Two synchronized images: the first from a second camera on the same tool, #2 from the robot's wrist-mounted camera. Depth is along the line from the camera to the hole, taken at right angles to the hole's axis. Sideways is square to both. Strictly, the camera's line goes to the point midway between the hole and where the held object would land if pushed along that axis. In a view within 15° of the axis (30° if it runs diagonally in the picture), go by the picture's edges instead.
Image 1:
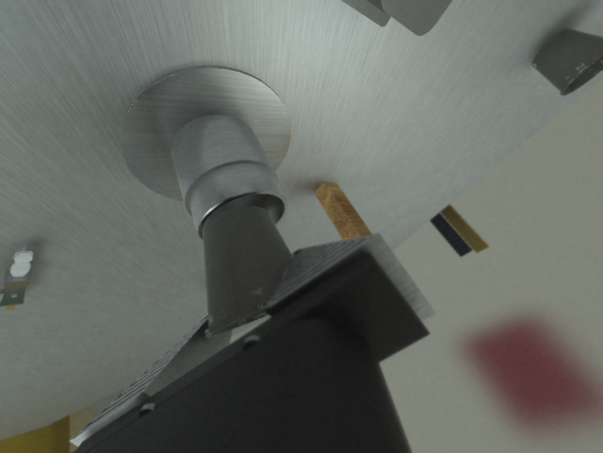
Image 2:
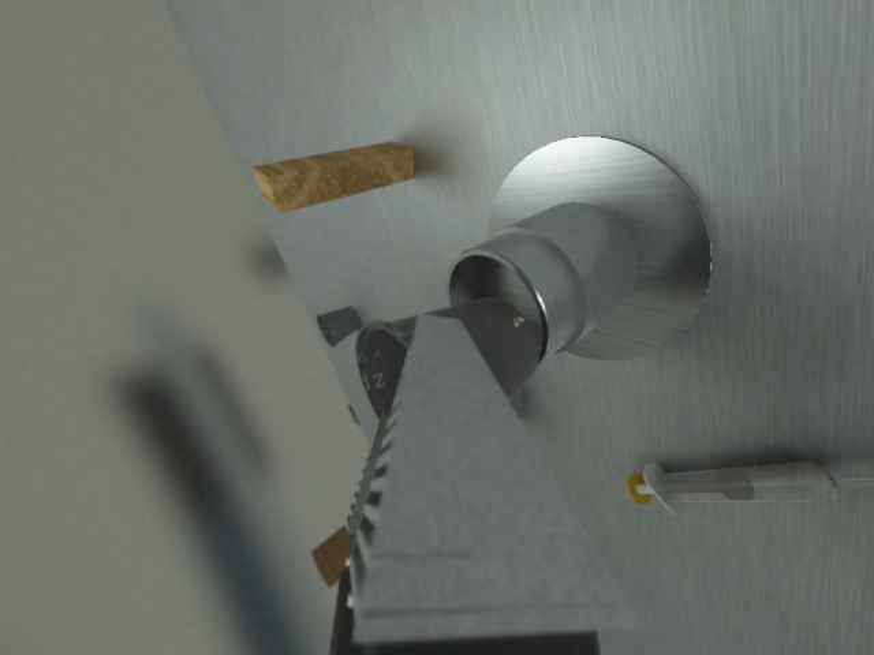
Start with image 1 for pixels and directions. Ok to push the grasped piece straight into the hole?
Not yet. Tilt the grasped piece's rear end 4° right and 4° closer to the camera, pivoting on its leading end. Move the grasped piece 5 mm right and 9 mm farther from the camera. Then slide it straight in.
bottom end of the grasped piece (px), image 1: [237, 224]
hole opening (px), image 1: [246, 221]
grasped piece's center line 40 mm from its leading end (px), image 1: [263, 308]
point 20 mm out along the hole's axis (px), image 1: [260, 254]
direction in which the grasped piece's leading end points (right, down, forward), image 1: [-0.37, -0.85, 0.37]
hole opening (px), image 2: [490, 313]
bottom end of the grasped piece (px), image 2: [499, 340]
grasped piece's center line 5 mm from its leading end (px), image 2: [489, 346]
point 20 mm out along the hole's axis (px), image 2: [448, 339]
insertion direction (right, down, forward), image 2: [0.76, -0.41, 0.50]
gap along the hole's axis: 5 mm
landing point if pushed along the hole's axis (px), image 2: [507, 335]
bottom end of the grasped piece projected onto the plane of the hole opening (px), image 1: [234, 216]
